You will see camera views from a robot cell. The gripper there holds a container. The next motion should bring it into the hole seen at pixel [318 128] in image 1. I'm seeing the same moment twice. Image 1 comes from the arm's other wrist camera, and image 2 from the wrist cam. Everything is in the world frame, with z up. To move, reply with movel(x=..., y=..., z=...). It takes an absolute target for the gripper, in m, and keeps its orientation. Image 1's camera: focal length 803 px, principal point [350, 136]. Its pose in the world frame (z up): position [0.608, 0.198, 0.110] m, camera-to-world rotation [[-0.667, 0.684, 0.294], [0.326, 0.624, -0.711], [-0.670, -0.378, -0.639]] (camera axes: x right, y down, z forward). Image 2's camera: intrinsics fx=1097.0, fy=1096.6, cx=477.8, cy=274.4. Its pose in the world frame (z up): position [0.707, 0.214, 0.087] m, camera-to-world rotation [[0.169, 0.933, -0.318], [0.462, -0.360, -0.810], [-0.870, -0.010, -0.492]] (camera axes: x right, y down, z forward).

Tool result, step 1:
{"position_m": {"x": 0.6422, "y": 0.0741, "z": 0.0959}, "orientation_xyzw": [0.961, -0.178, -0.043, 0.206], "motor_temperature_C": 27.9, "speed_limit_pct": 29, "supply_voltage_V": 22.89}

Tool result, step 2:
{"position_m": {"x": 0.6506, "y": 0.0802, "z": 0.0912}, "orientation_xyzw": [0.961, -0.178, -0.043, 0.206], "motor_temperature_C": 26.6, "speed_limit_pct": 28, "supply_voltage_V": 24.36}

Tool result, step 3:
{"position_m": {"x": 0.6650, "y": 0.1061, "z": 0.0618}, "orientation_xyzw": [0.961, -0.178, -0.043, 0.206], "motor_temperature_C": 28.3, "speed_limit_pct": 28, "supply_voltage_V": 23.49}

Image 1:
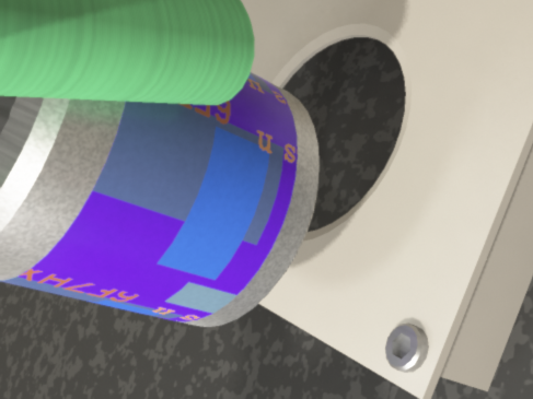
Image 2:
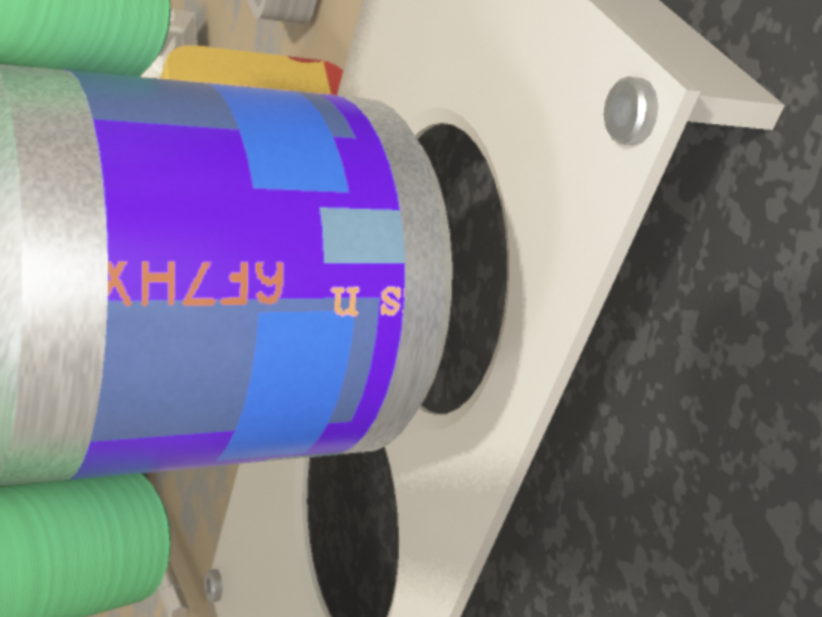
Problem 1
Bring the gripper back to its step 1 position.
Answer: movel(x=0.6422, y=0.0741, z=0.0959)
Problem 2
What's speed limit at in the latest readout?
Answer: 28%
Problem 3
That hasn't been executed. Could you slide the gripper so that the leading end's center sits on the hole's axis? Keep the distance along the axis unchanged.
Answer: movel(x=0.6557, y=0.0850, z=0.0618)
